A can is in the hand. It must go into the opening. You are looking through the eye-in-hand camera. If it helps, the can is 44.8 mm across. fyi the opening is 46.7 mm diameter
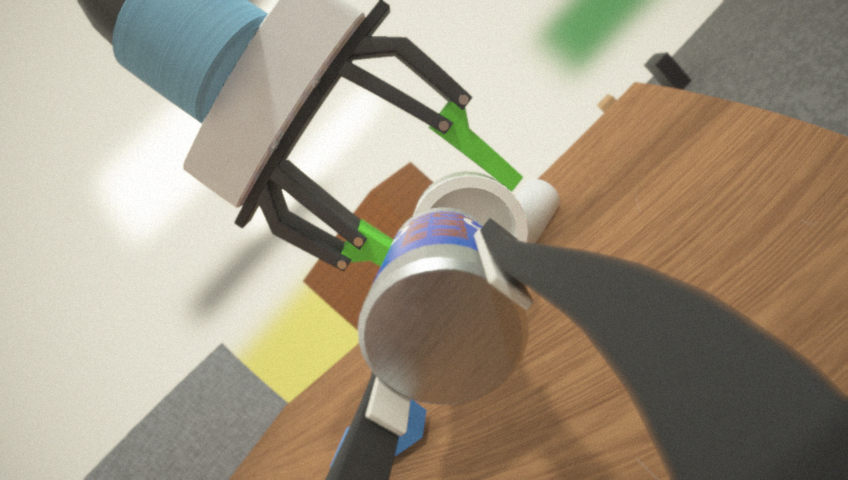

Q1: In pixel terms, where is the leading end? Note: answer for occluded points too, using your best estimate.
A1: (443, 257)
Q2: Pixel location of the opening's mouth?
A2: (469, 235)
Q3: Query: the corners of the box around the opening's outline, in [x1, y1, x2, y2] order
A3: [421, 187, 516, 279]
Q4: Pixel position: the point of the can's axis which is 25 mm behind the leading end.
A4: (443, 279)
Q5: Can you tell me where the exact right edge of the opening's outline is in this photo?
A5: (516, 228)
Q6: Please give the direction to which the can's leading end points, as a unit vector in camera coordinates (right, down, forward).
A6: [0.05, -0.23, 0.97]
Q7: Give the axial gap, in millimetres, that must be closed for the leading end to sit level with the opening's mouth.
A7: 23.3 mm
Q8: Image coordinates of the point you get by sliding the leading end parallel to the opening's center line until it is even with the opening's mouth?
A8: (443, 243)
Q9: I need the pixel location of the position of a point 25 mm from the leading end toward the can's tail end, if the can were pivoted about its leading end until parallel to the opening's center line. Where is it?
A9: (443, 279)
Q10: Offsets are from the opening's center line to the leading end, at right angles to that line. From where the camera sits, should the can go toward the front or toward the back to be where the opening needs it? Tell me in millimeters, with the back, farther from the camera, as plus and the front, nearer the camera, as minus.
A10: -2.1 mm
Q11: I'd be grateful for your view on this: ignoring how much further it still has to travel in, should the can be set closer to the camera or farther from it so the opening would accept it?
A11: closer
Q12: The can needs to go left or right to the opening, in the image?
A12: Right
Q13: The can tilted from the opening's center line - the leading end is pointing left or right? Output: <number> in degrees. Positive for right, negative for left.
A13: 0
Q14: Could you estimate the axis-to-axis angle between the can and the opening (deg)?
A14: 0
